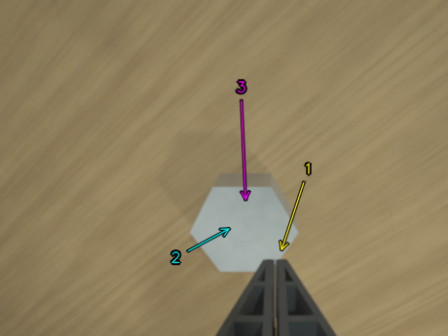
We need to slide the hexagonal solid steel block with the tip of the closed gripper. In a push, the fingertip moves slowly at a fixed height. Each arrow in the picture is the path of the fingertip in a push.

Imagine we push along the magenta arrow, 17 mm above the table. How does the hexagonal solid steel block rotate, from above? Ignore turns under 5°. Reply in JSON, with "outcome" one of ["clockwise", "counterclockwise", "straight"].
{"outcome": "straight"}
